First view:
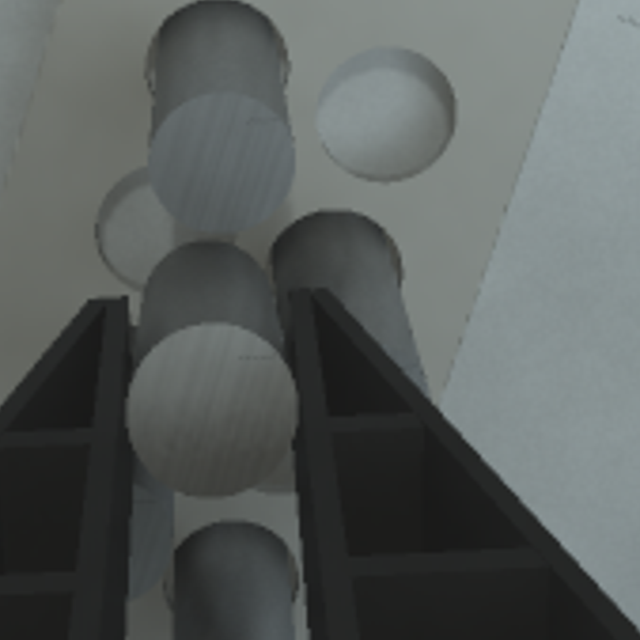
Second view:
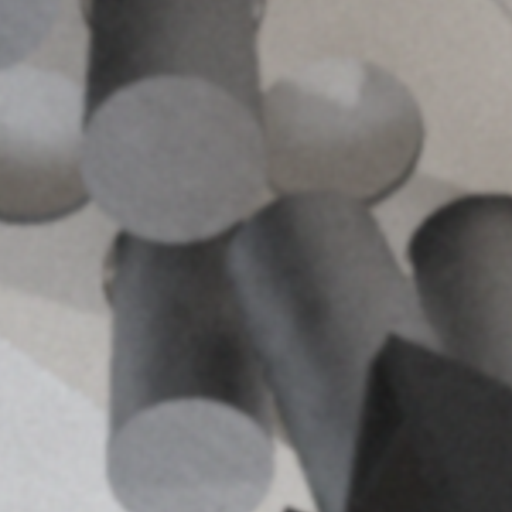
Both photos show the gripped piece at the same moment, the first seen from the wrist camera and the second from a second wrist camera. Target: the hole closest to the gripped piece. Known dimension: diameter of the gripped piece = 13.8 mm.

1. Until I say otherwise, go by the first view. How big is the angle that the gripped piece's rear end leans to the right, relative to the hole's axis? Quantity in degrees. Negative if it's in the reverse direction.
0
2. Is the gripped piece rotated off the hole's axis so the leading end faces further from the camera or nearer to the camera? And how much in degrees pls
13 degrees further
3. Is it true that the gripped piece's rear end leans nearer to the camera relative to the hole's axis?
yes
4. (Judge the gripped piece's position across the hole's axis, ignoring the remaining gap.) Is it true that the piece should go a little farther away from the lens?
No
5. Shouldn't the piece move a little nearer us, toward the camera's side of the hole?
Yes
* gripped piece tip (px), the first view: [207, 306]
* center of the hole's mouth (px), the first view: [166, 230]
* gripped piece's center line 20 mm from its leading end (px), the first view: [209, 353]
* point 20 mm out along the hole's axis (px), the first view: [163, 307]
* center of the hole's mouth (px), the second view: [336, 138]
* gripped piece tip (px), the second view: [304, 256]
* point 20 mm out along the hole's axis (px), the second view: [353, 248]
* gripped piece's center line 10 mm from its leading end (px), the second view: [336, 327]
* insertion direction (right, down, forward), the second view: [-0.10, -0.55, 0.83]
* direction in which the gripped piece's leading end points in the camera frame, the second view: [-0.30, -0.62, 0.72]
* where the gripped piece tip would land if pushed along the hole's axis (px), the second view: [294, 169]
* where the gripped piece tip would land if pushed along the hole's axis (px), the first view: [206, 246]
